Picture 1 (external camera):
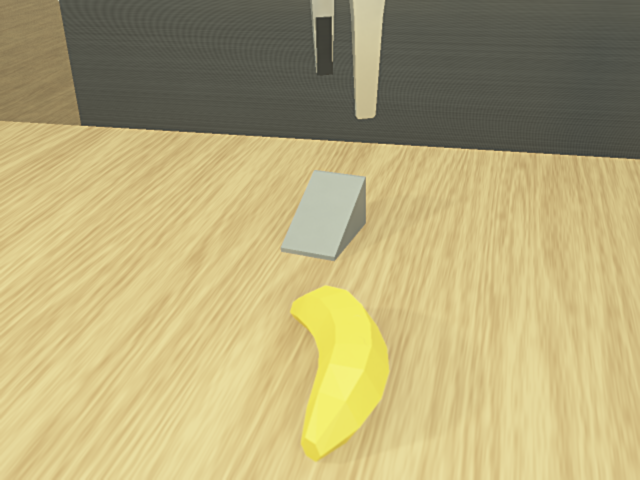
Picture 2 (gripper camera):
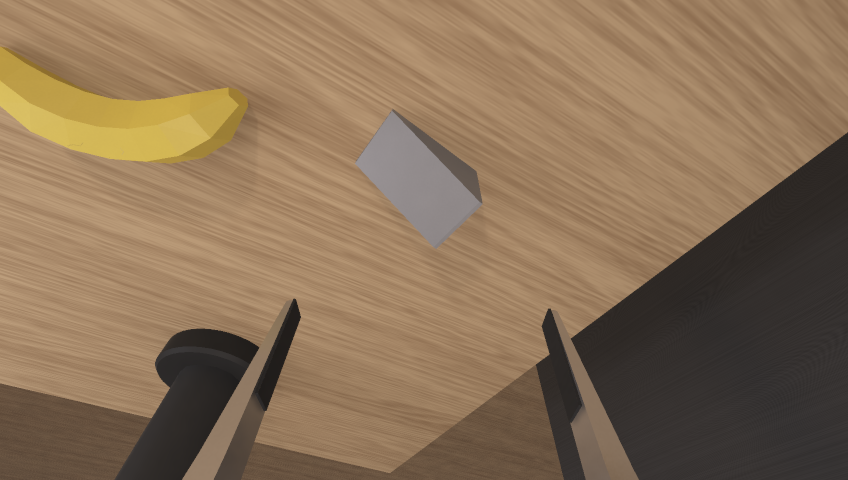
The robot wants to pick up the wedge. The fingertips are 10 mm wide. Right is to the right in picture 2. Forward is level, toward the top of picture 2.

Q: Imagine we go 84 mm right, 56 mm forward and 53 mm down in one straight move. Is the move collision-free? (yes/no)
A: yes
